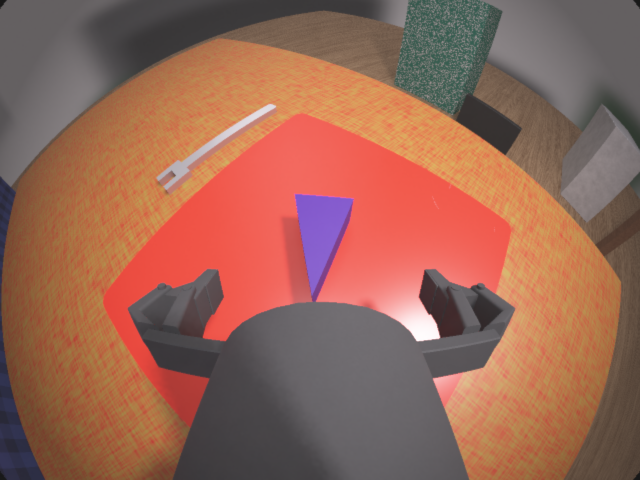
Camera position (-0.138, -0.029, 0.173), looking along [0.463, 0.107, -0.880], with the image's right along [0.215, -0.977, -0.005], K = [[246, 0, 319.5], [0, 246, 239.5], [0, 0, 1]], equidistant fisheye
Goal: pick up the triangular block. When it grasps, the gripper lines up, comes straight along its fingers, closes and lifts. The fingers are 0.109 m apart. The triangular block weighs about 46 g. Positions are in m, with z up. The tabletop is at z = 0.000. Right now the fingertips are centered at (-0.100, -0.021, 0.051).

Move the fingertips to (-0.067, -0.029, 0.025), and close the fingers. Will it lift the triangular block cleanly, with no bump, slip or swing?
Yes.

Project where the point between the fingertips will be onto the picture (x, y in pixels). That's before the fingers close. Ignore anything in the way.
(344, 254)

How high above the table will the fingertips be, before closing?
0.025 m

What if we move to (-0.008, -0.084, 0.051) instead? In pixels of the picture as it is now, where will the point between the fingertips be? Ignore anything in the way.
(432, 179)

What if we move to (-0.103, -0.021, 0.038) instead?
(320, 297)

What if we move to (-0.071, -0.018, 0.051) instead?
(327, 237)
